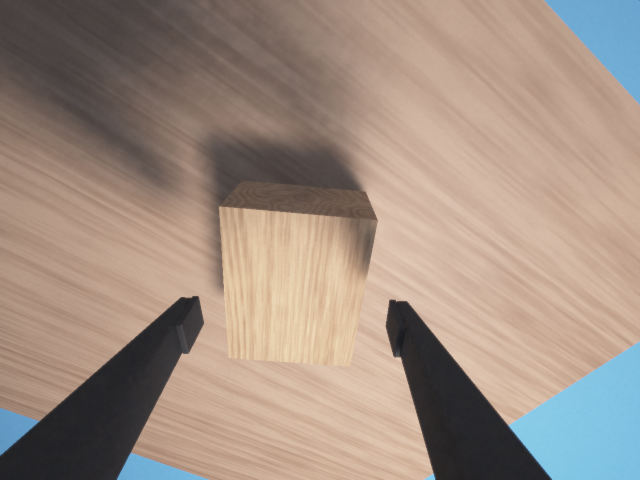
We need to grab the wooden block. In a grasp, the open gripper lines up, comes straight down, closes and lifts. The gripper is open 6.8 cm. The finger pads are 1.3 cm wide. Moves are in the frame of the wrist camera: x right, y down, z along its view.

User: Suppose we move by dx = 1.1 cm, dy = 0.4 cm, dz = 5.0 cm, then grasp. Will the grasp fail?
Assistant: Yes

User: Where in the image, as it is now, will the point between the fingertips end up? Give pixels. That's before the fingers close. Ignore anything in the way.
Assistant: (322, 296)

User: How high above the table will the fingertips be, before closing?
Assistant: 1.2 cm

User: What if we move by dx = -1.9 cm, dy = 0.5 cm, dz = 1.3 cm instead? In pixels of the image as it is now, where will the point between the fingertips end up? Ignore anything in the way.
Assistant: (252, 314)

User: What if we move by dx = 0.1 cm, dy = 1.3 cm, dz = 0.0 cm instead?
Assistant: (296, 346)

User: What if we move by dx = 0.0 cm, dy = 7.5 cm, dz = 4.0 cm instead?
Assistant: (301, 440)

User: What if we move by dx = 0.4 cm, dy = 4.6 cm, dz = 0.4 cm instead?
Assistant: (305, 429)
